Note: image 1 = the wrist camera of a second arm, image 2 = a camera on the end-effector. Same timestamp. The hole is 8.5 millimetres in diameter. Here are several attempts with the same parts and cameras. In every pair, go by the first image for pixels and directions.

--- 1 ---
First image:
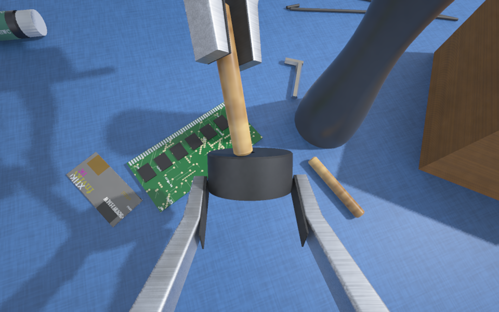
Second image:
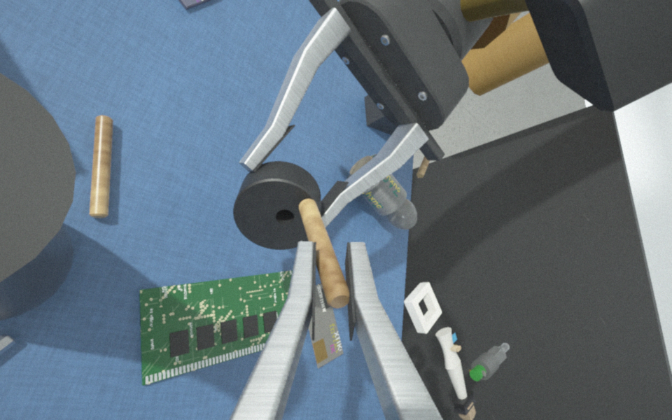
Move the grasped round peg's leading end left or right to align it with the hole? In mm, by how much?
0.9 mm right
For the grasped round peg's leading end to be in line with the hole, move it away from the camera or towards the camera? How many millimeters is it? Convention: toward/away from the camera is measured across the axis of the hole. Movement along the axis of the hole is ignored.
12.5 mm away
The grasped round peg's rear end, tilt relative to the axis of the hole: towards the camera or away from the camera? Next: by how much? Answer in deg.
9° towards
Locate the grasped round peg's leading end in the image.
[243, 153]
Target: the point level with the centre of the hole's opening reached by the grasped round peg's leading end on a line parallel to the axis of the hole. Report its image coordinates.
[243, 156]
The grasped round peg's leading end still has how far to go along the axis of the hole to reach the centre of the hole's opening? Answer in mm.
1.0 mm

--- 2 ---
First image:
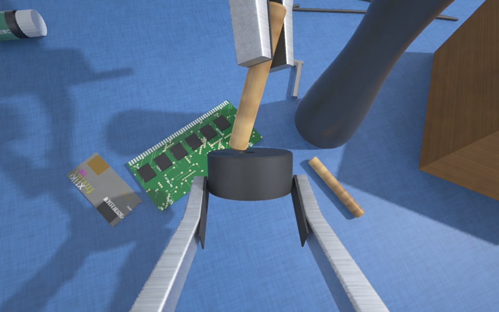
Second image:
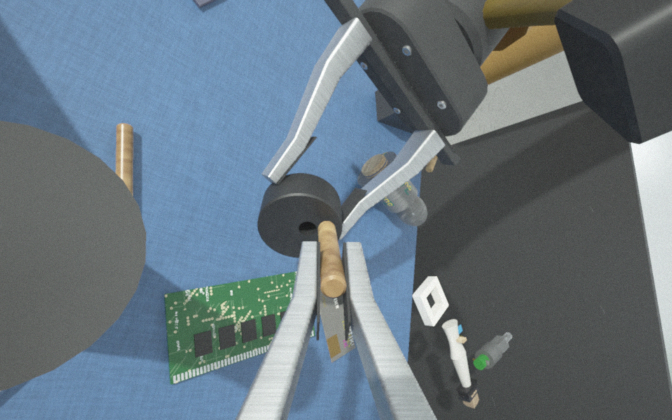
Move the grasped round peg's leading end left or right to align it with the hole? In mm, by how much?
3.7 mm right
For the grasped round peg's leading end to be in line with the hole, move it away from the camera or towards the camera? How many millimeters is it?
8.4 mm away
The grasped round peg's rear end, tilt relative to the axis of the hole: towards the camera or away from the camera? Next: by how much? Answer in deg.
15° towards
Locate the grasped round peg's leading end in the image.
[237, 147]
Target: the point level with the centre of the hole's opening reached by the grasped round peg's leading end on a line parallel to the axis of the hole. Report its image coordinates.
[237, 154]
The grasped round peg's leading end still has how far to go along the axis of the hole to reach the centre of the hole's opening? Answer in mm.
3.0 mm

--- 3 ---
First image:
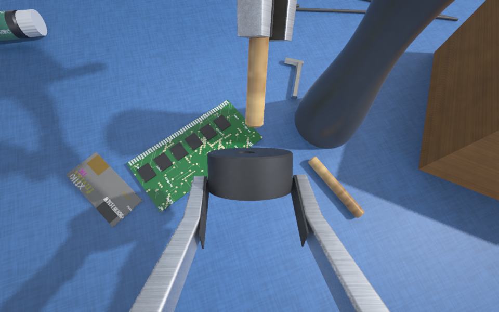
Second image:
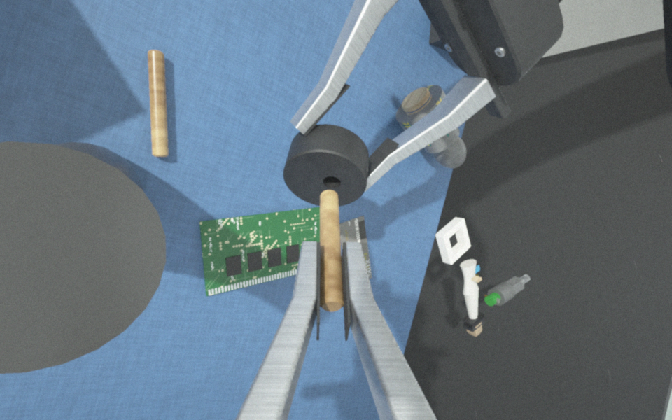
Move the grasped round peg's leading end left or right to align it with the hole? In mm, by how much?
3.8 mm left
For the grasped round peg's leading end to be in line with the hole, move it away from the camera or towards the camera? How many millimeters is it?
3.2 mm away
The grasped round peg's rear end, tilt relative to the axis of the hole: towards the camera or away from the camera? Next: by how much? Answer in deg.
13° towards
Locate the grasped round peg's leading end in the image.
[254, 125]
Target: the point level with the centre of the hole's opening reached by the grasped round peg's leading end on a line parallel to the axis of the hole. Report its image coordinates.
[254, 153]
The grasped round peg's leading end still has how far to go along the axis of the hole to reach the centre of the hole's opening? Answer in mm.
12.0 mm
